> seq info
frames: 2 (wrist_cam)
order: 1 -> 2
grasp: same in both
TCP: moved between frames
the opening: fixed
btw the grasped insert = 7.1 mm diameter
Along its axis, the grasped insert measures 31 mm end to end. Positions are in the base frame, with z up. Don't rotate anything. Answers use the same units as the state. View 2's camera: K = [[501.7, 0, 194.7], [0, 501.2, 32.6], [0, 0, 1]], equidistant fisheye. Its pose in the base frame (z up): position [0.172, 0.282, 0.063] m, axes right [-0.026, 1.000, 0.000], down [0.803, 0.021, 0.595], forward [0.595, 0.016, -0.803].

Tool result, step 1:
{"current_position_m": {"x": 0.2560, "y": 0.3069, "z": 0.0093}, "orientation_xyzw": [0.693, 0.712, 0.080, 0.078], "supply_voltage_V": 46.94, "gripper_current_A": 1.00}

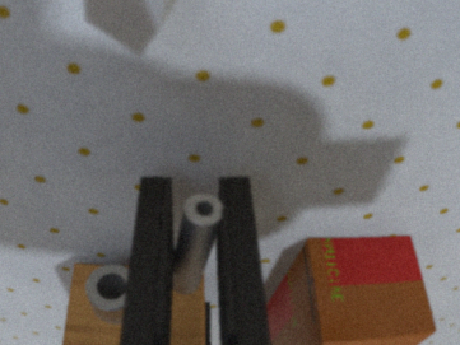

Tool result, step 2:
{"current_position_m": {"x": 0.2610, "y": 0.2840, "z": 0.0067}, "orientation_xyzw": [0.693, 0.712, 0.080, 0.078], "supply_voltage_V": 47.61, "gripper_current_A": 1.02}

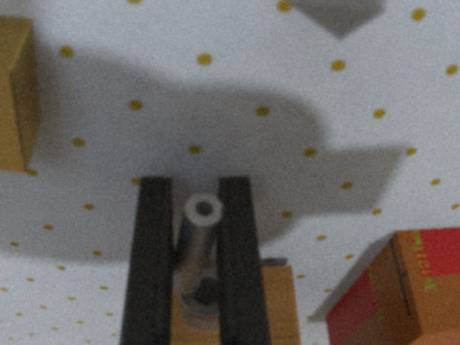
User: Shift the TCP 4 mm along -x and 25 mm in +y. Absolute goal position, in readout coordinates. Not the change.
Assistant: {"x": 0.2570, "y": 0.3090, "z": 0.0067}
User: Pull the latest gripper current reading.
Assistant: 1.02 A
